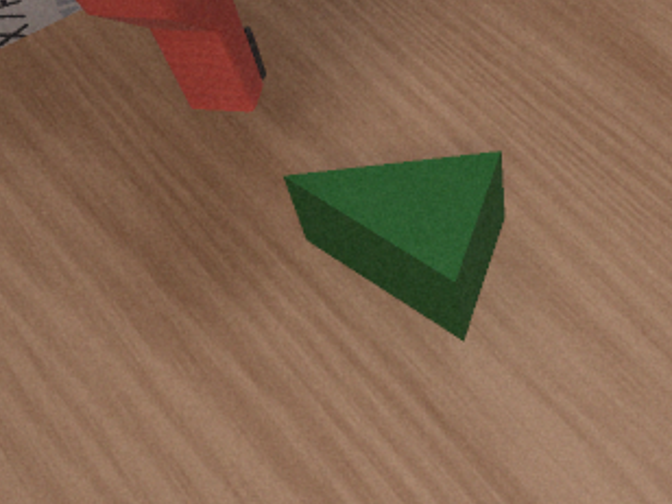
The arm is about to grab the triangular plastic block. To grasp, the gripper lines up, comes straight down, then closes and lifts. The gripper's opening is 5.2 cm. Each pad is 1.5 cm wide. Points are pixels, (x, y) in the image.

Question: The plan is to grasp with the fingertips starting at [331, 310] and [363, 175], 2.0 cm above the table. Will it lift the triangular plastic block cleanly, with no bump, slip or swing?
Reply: Yes
